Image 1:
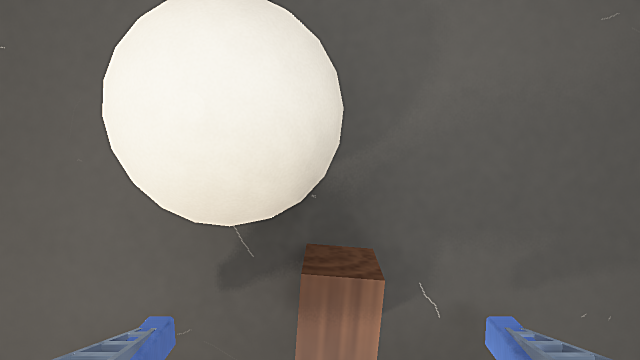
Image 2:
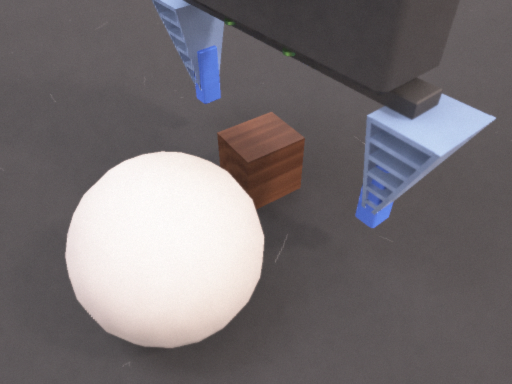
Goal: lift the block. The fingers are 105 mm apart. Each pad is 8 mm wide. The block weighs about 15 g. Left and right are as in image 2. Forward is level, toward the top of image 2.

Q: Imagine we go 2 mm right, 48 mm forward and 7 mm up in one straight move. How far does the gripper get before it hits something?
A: All the way
